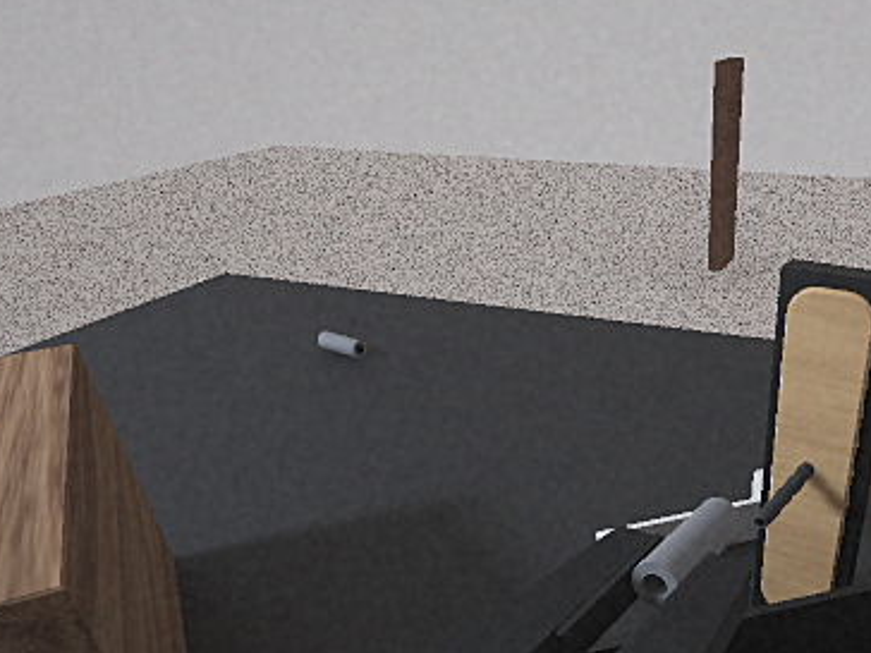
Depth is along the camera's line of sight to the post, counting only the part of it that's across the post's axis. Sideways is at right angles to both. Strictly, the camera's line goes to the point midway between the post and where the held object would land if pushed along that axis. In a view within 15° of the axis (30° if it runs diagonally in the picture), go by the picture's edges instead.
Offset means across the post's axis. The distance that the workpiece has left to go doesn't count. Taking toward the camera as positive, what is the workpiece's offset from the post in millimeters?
15 mm
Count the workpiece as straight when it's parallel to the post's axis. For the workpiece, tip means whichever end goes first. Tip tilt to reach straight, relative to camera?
4.9° toward the camera.
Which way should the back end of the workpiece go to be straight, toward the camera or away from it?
Away from the camera, by 4.9°.
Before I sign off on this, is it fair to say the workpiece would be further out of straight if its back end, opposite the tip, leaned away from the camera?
No
